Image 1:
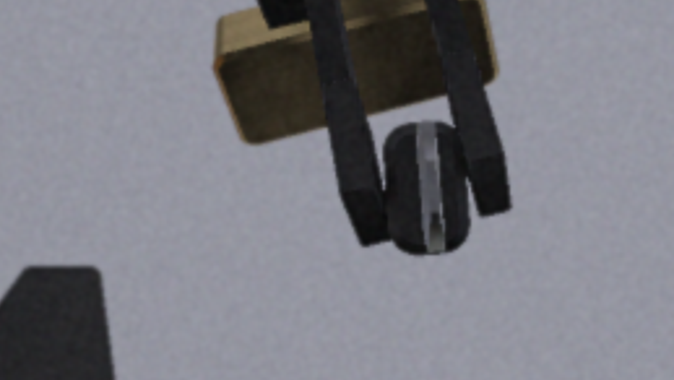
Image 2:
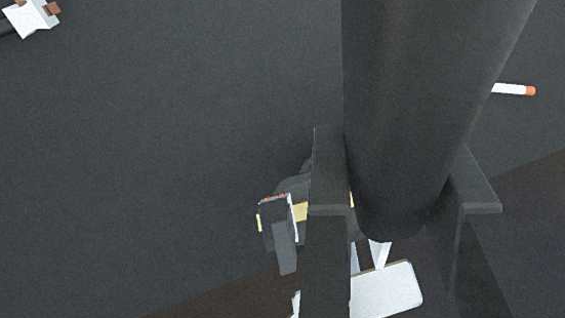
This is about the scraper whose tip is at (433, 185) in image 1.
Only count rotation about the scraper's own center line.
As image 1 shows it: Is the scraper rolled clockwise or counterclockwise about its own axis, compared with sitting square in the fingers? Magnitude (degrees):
9 degrees clockwise
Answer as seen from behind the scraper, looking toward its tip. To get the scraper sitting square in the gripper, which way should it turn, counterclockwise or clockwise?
Clockwise
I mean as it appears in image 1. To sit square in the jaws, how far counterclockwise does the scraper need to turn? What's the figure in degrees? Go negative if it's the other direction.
9
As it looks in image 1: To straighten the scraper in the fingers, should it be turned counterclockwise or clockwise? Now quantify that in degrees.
9 degrees counterclockwise
